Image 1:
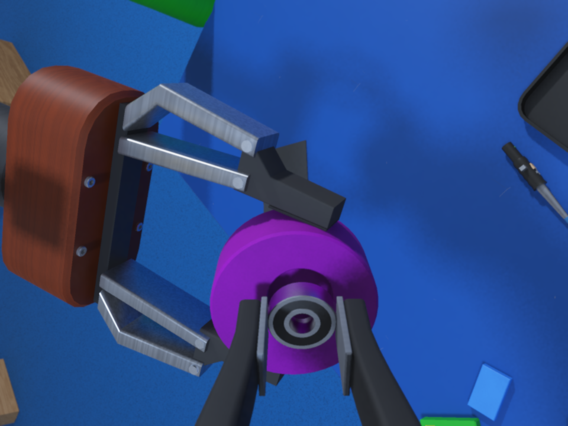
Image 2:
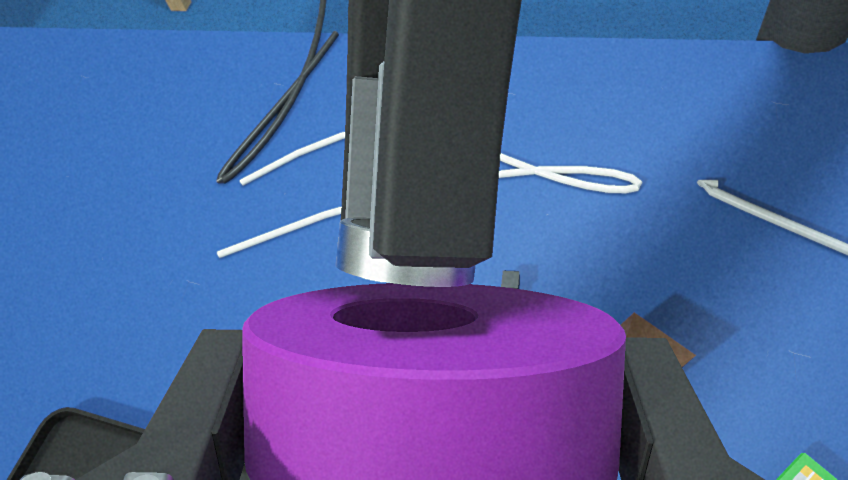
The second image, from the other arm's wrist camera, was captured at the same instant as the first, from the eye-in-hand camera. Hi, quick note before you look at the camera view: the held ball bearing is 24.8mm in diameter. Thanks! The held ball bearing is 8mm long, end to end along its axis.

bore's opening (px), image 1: (300, 298)
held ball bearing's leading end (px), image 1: (301, 309)
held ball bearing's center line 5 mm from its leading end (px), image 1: (301, 318)
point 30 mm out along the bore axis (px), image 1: (304, 347)
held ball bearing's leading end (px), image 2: (404, 271)
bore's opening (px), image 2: (404, 313)
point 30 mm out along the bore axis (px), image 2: (406, 145)
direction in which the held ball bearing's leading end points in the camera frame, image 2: [-0.12, 0.99, 0.12]
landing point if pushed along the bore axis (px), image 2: (404, 313)
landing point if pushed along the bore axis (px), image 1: (300, 298)
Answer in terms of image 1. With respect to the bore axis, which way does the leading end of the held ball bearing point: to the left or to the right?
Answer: right
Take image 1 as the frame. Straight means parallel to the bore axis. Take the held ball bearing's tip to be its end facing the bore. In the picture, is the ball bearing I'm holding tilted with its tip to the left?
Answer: No
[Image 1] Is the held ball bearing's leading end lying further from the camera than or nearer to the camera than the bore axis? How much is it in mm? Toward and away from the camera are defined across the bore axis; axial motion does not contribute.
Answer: 0 mm
